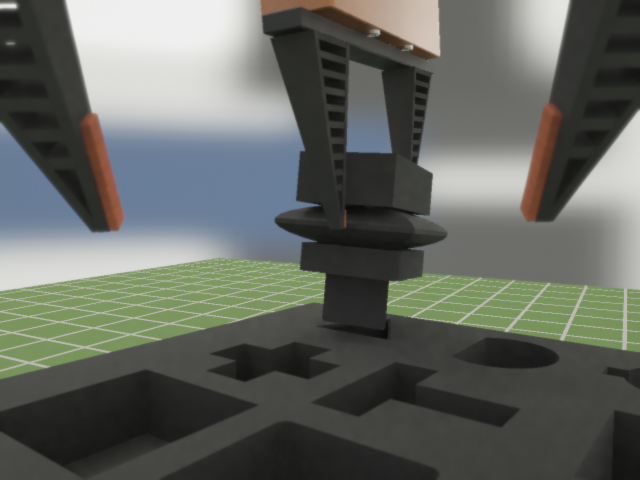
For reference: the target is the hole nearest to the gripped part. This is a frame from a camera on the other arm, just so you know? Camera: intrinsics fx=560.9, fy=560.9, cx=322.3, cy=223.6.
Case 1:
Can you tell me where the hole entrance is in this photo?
[364, 327]

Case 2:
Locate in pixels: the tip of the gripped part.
[359, 323]

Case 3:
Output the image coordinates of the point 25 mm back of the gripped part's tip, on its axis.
[364, 261]

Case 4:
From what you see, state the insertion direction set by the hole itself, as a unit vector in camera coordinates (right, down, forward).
[-0.01, 1.00, 0.05]

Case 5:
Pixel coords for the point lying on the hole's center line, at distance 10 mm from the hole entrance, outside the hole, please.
[364, 303]

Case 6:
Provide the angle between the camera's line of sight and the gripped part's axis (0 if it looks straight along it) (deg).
81

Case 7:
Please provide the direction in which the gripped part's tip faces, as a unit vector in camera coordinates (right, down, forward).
[-0.08, 1.00, -0.01]

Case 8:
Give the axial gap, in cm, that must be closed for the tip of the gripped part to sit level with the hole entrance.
0.2 cm

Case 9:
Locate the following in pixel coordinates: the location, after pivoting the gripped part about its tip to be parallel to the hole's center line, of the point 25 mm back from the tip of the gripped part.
[359, 261]

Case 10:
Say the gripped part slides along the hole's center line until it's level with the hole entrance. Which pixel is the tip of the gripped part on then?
[359, 329]

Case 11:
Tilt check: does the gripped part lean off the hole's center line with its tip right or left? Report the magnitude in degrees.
4° left

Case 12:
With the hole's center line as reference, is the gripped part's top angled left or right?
right

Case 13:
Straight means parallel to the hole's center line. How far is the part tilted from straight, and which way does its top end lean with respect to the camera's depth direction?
4 degrees, top end away from the camera

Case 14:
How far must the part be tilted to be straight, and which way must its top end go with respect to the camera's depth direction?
4 degrees, top end toward the camera

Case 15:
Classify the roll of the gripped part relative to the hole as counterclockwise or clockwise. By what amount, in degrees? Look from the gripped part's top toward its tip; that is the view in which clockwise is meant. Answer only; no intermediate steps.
13° counterclockwise

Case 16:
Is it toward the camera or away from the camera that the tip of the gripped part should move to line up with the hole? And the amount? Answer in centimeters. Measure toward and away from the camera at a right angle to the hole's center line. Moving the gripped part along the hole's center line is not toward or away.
0.2 cm away
